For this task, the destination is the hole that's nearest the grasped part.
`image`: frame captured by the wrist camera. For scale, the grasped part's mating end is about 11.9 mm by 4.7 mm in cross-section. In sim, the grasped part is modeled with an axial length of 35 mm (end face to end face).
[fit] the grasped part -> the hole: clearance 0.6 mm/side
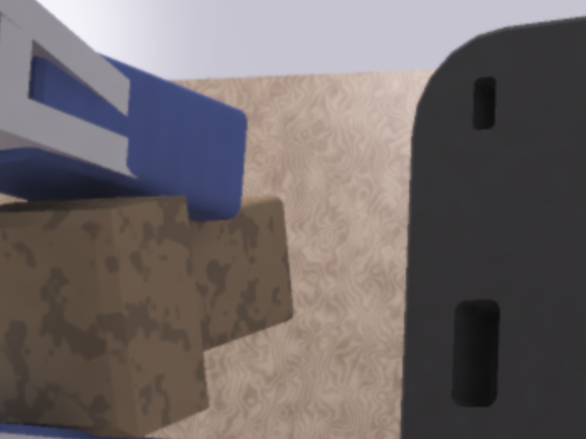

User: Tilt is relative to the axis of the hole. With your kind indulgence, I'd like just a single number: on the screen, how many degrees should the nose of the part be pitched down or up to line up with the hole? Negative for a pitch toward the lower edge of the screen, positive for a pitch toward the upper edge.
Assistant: -18.4°

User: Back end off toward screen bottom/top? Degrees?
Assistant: Toward screen bottom, 18.4°

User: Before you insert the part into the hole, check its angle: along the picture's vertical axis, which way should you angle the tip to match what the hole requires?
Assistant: Down

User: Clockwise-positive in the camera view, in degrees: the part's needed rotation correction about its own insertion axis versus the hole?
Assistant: -2.3°

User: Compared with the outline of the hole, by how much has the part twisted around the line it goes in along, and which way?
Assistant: Clockwise, 2.3°.

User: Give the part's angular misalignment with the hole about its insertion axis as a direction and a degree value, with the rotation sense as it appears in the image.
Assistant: clockwise 2.3 deg

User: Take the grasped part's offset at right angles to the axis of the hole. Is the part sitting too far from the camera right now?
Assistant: Yes

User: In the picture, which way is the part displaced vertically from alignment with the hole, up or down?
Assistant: Up

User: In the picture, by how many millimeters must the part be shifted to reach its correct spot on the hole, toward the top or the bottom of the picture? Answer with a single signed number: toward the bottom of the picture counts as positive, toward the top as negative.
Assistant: +2.6 mm

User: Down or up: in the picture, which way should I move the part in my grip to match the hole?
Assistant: down
